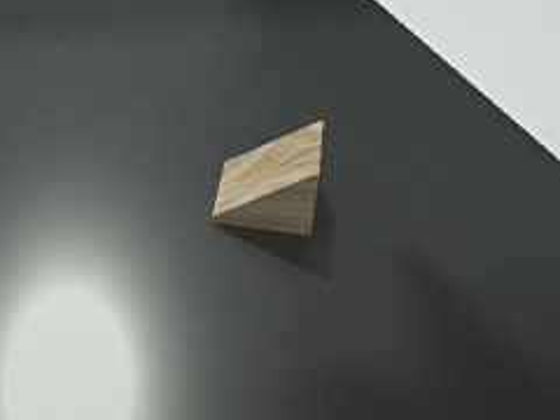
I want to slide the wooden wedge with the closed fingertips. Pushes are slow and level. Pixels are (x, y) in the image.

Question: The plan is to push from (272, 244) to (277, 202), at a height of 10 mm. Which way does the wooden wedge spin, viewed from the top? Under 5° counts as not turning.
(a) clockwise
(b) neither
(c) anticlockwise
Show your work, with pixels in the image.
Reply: In the image, it goes mostly up.
The center of mass is at (280, 181).
The push's line passes through the center of mass.
Pushing up, through the center of mass, slides it with almost no turn.
Answer: b
